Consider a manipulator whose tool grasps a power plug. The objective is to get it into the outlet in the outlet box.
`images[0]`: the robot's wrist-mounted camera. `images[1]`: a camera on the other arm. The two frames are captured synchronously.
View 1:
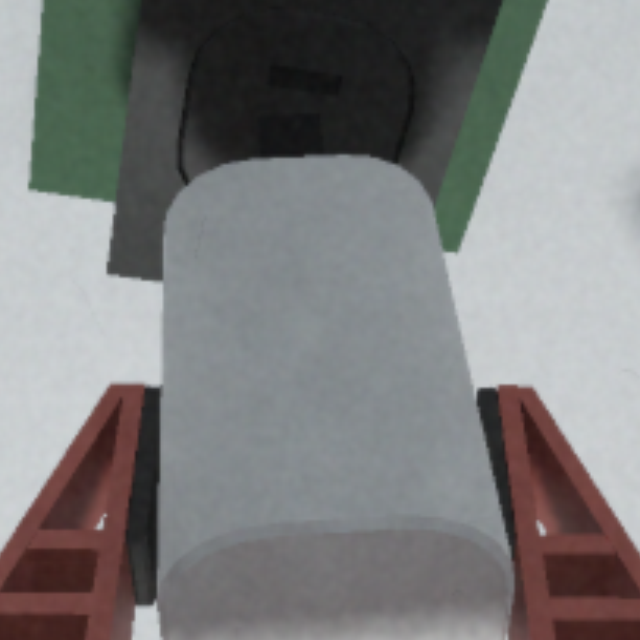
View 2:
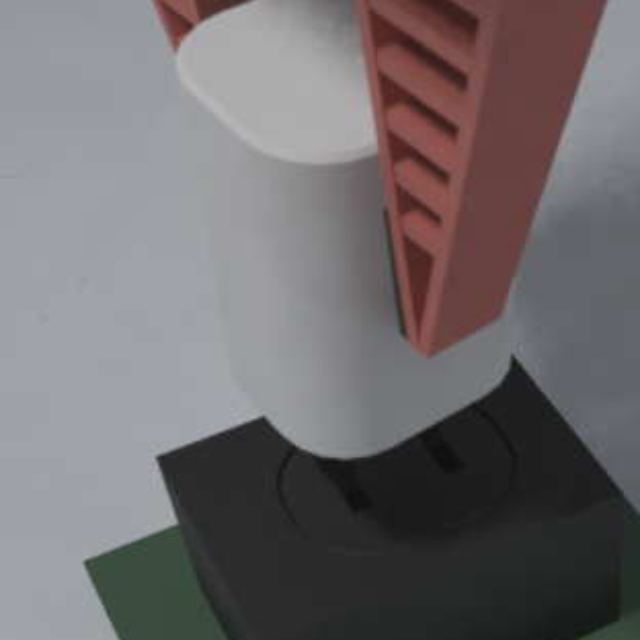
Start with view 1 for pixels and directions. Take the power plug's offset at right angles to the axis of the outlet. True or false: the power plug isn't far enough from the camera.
False
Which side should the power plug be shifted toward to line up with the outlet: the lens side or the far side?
the lens side
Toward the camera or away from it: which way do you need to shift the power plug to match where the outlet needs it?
Toward
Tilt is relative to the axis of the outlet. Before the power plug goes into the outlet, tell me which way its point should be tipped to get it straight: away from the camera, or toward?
Toward
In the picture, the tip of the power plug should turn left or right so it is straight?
right
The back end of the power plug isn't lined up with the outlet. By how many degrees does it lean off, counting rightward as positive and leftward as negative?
+4.6°
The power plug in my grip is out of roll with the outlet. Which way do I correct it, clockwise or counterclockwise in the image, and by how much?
Clockwise, by 10.9°.
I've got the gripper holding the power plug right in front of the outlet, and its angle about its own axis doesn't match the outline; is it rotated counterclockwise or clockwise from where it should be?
It's rotated 10.9° counterclockwise from where it should be.
